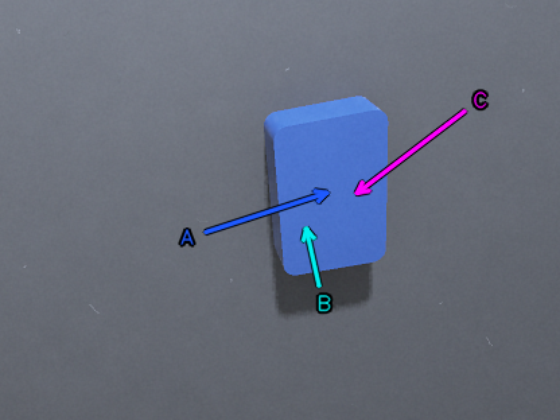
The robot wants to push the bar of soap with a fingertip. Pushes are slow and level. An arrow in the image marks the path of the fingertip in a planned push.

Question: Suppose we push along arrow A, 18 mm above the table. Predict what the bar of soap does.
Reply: It slides along with almost no turn.

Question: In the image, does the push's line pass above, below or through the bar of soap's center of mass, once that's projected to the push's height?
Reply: Through it

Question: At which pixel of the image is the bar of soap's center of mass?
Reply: [325, 189]

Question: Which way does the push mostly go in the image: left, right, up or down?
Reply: right
